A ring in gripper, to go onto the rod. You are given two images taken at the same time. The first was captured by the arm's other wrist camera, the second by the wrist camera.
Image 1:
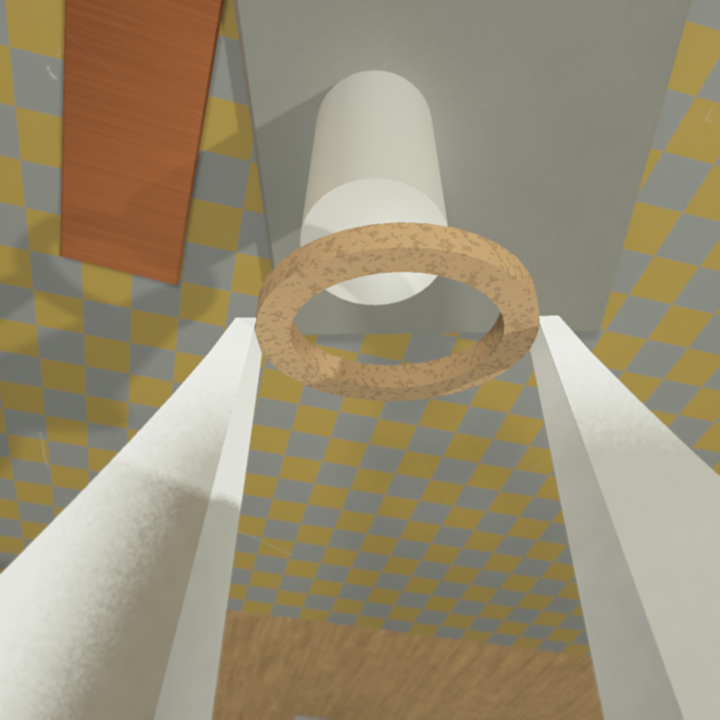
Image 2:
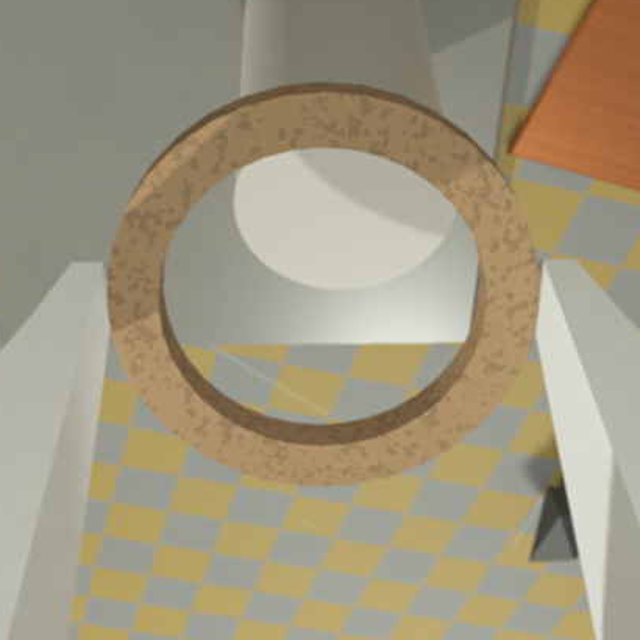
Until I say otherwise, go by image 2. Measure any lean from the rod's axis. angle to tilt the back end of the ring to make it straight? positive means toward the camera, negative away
-16.7°
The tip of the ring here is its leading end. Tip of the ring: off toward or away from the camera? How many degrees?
Away, 16.7°
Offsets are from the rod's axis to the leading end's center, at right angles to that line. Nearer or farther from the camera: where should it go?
farther
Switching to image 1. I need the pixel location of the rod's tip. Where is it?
x=374, y=246
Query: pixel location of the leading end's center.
x=395, y=313
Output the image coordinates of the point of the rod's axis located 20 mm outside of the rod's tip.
x=374, y=329
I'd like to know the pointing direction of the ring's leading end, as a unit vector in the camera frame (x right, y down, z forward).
[0.00, -0.86, 0.50]
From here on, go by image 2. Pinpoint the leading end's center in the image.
x=320, y=288
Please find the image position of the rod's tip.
x=345, y=205
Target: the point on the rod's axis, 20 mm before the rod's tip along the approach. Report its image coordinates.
x=354, y=337
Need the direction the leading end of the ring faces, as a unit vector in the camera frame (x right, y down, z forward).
[0.03, -0.44, 0.90]
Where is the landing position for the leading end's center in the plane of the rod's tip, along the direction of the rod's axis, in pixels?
x=317, y=194
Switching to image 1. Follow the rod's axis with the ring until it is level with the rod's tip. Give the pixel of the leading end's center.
x=393, y=253
